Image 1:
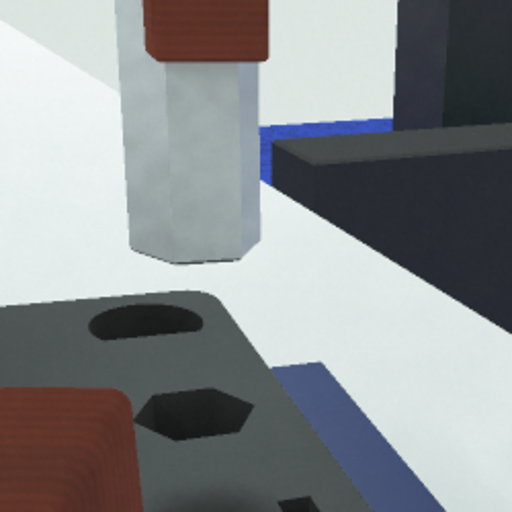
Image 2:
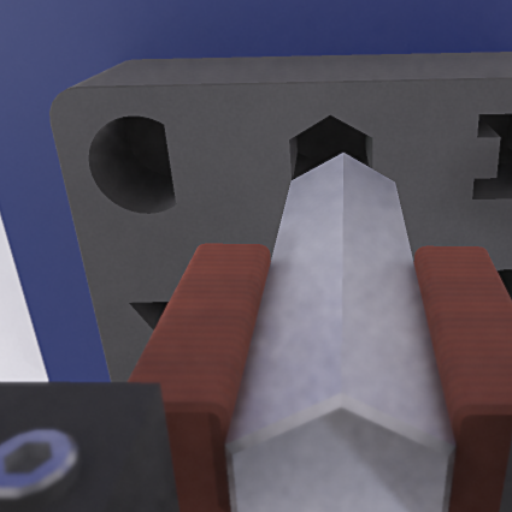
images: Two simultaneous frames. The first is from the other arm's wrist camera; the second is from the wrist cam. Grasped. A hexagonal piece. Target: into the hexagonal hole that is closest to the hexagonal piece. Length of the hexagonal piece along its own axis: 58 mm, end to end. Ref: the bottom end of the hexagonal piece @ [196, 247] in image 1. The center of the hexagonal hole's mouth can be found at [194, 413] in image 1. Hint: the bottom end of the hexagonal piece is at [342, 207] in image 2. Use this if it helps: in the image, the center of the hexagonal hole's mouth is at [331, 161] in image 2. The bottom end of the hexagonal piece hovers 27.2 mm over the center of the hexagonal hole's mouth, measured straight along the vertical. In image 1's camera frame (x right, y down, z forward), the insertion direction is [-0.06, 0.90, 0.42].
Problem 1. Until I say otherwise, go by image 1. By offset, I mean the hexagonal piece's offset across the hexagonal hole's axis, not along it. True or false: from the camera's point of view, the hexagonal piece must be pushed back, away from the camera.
True
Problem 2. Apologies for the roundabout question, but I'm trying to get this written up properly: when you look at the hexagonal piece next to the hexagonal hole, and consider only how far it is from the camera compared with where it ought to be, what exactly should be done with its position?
Move it farther from the camera
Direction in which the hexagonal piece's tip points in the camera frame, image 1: [-0.05, 0.91, 0.40]
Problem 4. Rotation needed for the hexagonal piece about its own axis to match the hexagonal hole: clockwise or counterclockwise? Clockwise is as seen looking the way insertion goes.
Counterclockwise
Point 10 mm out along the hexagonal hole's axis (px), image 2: [331, 177]
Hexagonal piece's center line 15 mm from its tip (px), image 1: [192, 143]
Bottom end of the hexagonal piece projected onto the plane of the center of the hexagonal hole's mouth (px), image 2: [339, 158]
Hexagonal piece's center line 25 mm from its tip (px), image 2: [342, 283]
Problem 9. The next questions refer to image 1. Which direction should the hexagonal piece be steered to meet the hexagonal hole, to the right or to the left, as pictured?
It should be steered to the left.
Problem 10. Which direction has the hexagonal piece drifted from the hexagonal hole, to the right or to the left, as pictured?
It has drifted to the right.
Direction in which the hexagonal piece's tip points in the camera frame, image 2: [-0.01, -0.43, 0.90]
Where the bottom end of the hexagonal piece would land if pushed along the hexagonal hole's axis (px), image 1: [202, 417]
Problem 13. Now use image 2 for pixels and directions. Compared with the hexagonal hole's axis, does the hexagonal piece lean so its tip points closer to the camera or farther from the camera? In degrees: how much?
0°
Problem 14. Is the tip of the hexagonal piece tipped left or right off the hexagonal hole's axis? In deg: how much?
1° right
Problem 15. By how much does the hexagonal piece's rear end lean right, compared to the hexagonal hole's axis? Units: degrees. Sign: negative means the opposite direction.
-1
